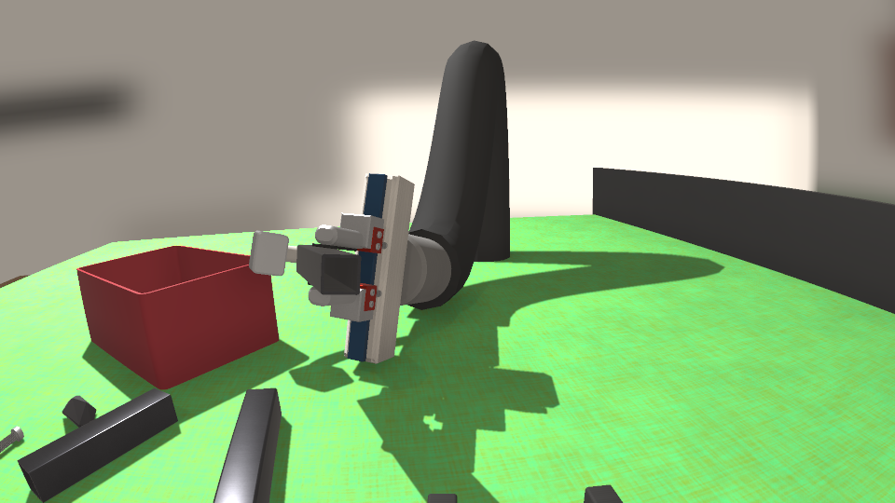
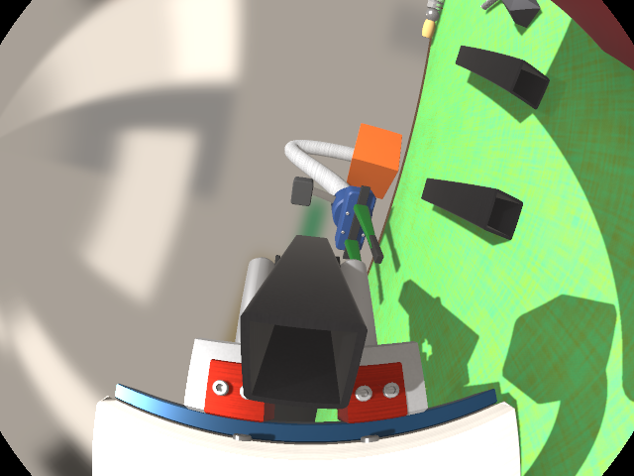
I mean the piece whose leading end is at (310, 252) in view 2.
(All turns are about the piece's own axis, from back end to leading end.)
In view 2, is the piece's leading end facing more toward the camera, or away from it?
away
